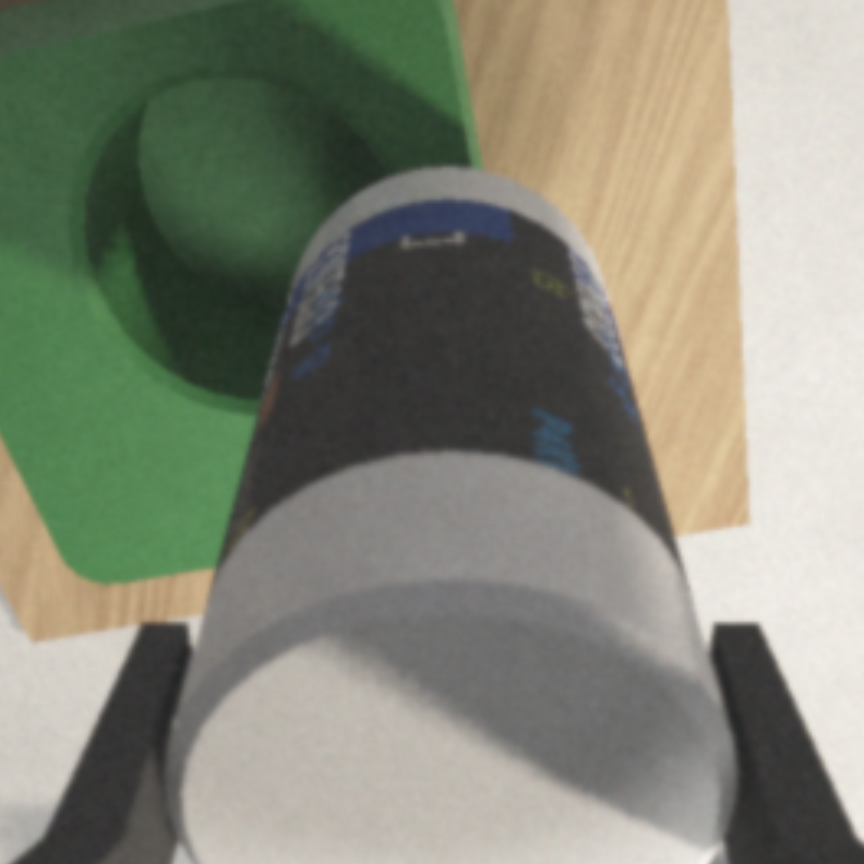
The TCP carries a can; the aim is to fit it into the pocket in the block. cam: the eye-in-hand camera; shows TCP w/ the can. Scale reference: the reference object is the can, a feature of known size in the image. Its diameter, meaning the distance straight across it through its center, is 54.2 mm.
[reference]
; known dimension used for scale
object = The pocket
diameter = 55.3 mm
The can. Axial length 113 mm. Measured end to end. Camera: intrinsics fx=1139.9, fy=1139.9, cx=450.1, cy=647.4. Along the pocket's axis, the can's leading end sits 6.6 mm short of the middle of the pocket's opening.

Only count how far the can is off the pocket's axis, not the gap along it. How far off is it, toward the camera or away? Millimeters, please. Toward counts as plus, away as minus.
-1.6 mm

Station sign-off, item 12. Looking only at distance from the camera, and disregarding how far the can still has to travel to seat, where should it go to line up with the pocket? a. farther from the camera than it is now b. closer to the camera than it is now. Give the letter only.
b

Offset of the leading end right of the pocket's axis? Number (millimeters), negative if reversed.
+35.7

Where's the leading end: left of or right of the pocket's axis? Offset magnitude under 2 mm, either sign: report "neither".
right
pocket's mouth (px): (246, 257)
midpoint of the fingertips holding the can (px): (450, 676)
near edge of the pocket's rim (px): (268, 86)
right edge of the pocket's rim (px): (405, 294)
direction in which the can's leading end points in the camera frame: [0.00, -0.63, 0.77]
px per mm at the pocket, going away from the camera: 5.7
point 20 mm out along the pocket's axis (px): (228, 303)
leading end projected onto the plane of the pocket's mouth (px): (448, 313)
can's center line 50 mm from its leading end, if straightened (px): (448, 477)
